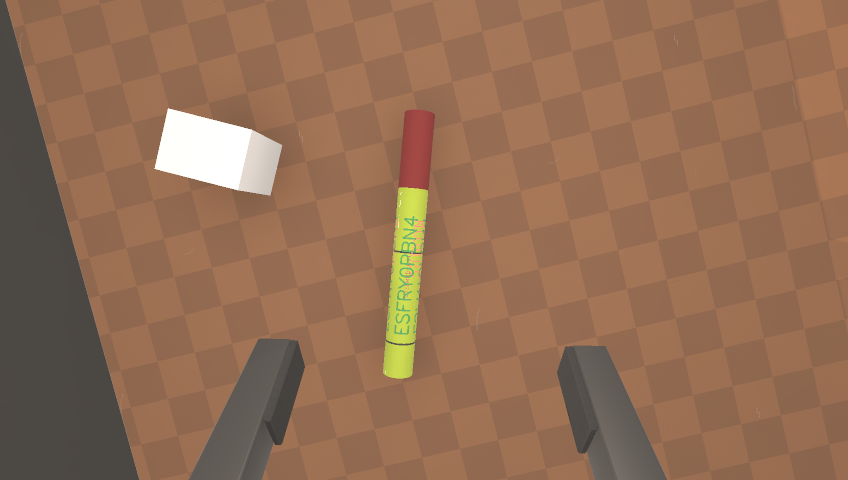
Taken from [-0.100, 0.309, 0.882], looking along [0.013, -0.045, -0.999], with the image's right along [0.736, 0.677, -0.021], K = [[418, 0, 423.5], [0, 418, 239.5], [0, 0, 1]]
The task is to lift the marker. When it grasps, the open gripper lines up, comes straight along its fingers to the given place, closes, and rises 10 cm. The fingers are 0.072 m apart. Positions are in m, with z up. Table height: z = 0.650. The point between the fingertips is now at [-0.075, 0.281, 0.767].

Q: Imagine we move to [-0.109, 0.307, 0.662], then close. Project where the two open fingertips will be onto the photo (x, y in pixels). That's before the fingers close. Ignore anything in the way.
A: [349, 210] and [485, 212]

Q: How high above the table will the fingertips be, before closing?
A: 0.012 m

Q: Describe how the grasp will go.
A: It's held firmly, and lifts cleanly.

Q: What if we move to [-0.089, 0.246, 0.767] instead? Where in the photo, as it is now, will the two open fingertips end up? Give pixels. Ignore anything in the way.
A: [184, 409] and [438, 415]

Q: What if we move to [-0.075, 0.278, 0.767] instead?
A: [294, 361] and [552, 367]

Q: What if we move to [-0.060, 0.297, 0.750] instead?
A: [385, 332] and [611, 337]

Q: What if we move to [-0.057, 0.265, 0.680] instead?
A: [362, 345] and [509, 348]

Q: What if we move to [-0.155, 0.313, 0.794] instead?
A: [83, 29] and [424, 31]

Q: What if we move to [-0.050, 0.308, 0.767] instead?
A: [430, 344] and [692, 349]

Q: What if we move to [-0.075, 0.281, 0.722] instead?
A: [338, 316] and [524, 320]

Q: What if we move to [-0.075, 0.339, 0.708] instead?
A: [439, 207] and [614, 209]
